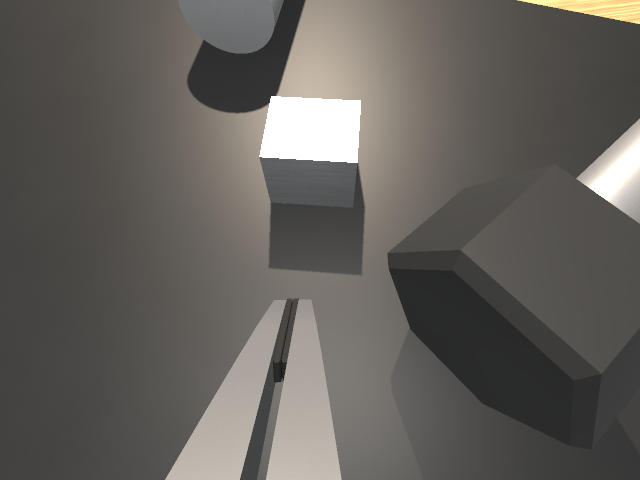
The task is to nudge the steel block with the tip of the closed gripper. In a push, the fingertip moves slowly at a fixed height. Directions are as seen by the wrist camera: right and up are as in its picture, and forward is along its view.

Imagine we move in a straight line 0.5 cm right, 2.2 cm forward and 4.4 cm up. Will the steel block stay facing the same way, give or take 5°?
Yes.
